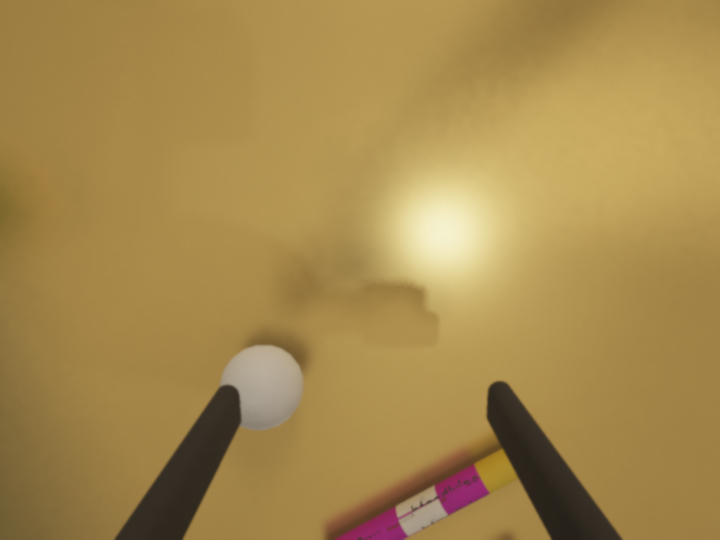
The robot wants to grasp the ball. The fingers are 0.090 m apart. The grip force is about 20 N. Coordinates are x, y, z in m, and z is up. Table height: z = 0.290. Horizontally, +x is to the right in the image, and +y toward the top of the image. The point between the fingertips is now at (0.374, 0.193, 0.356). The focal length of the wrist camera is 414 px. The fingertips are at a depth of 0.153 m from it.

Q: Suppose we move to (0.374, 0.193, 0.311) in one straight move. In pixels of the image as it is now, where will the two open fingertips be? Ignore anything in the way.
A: (268, 355) and (457, 352)

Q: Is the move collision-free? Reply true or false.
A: false

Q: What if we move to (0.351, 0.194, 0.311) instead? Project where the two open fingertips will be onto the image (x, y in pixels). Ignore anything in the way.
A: (220, 352) and (410, 350)

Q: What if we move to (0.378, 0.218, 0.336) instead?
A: (262, 321) and (484, 318)

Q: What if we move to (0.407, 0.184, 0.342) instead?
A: (334, 405) and (556, 402)

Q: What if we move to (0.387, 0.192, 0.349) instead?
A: (282, 396) and (515, 393)
